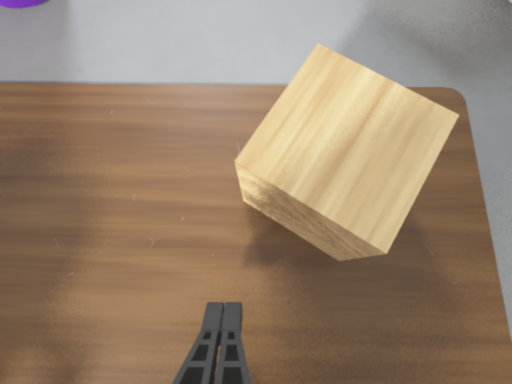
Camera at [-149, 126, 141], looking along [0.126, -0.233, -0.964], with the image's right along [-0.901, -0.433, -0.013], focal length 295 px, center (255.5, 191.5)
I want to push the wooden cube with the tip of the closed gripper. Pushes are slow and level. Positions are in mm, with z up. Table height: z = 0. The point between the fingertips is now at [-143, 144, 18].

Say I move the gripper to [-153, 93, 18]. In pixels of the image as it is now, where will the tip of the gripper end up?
[302, 203]

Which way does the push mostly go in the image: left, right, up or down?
up

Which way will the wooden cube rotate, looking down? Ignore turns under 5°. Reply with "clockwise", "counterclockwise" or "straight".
straight
